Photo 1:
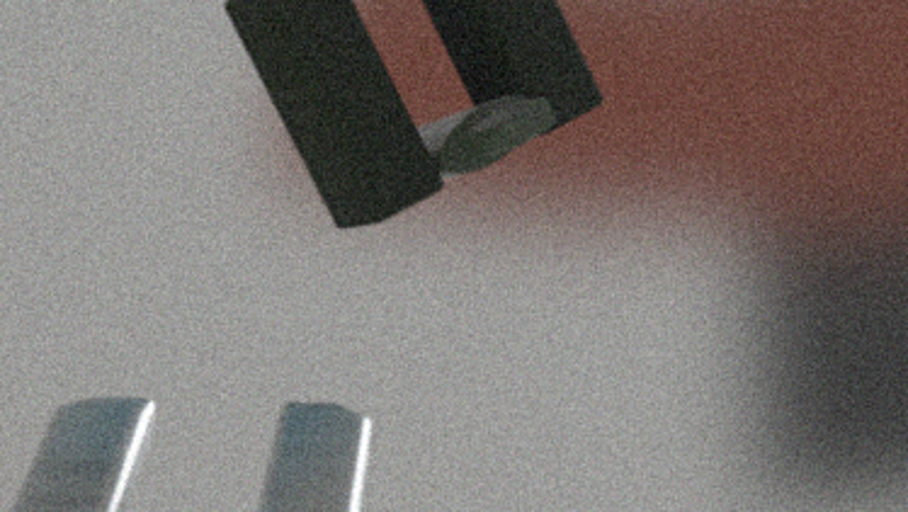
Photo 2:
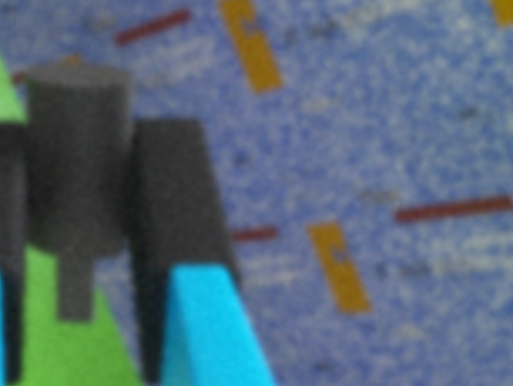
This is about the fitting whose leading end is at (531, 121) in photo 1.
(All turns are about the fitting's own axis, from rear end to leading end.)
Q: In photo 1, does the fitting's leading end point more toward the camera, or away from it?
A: toward

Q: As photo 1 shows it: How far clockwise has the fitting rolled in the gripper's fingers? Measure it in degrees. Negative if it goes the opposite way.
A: -7

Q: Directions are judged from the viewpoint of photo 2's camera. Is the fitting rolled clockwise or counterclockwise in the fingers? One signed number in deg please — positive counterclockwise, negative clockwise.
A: -7
